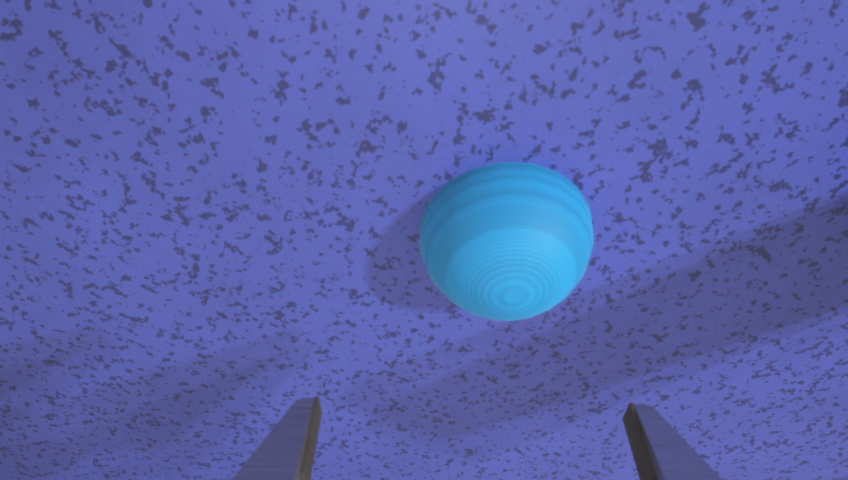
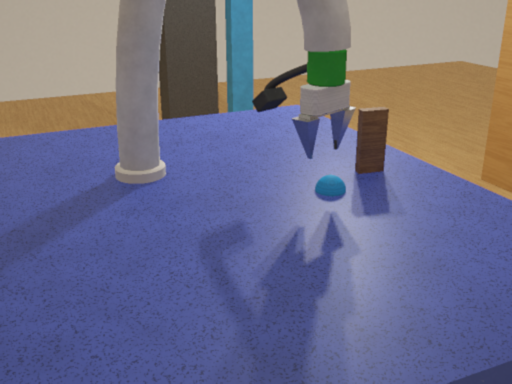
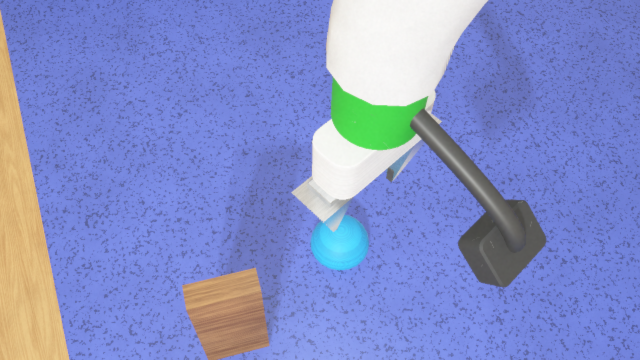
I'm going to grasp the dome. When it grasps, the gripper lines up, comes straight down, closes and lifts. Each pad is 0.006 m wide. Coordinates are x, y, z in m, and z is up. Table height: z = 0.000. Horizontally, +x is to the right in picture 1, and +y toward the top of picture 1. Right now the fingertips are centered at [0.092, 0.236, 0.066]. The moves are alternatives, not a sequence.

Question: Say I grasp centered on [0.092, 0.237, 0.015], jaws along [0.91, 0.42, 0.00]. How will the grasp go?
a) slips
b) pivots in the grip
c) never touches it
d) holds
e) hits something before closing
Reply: a

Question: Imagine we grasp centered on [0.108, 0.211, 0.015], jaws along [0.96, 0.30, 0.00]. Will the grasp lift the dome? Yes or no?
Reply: No

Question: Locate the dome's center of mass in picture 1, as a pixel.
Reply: [507, 256]
